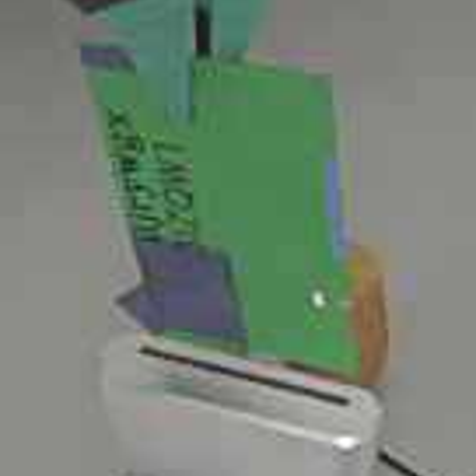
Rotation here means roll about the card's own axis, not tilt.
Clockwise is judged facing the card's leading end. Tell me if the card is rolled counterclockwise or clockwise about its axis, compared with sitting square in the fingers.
Clockwise
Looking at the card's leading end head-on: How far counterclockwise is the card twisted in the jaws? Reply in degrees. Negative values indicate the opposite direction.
-30
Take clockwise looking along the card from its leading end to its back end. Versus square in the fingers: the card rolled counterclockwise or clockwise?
Clockwise
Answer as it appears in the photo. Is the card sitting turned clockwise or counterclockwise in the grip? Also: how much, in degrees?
30° counterclockwise
